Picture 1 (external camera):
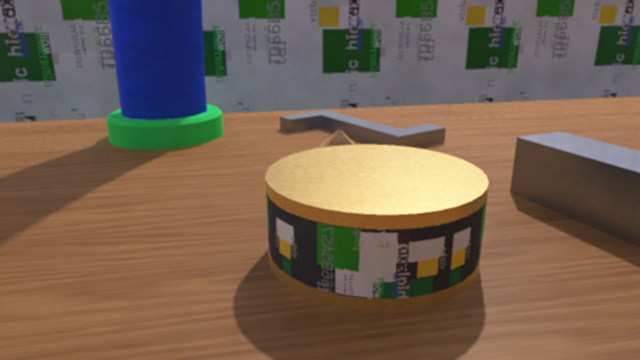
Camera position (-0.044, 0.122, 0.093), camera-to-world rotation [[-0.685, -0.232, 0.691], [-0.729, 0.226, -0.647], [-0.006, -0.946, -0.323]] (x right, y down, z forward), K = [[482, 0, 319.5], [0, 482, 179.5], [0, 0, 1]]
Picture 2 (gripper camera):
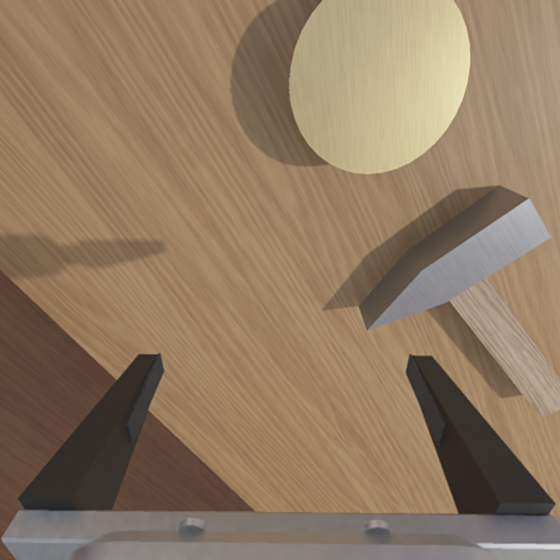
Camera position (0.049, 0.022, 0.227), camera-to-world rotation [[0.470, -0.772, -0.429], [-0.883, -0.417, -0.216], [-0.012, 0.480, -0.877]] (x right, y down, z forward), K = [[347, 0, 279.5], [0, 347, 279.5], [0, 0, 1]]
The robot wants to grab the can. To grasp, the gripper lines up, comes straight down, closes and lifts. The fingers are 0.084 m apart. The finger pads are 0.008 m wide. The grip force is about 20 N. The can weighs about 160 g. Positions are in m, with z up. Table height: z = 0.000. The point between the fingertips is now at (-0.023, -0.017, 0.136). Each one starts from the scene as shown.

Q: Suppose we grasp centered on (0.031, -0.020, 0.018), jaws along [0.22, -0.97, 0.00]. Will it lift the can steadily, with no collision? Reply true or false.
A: false

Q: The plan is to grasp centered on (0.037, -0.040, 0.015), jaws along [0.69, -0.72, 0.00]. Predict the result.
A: It slips out as the fingers close.

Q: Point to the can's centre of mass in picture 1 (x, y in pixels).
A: (372, 213)
